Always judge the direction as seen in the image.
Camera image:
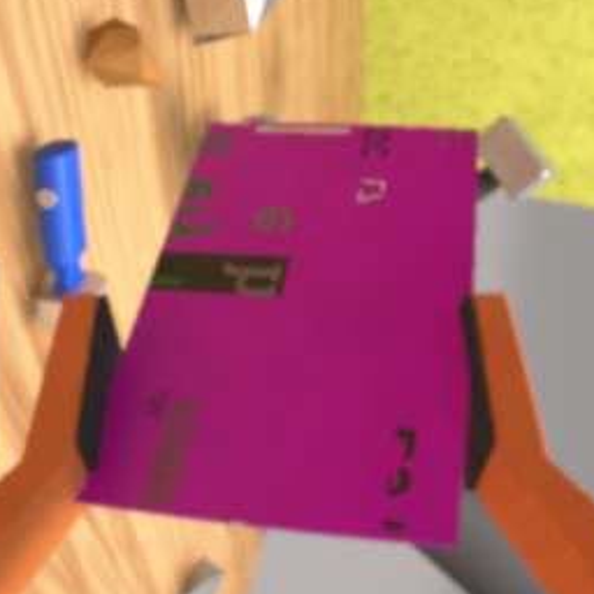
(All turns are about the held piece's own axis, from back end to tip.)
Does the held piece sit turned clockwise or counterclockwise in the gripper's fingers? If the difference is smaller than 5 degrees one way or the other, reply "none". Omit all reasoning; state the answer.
counterclockwise

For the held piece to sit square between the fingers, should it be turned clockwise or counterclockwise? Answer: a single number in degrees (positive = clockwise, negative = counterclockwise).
7
